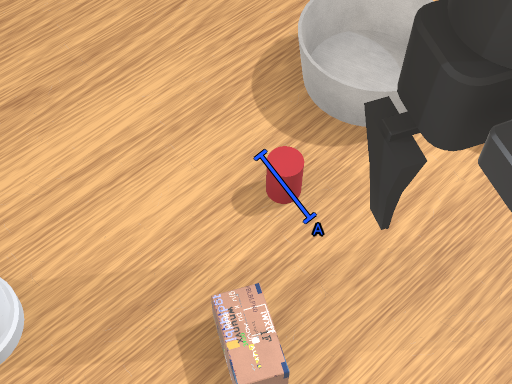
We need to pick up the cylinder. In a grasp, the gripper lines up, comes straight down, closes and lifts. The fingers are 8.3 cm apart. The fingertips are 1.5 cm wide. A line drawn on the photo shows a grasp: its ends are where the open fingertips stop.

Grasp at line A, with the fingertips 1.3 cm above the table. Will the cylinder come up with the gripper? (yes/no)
yes

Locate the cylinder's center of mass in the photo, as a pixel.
(284, 175)
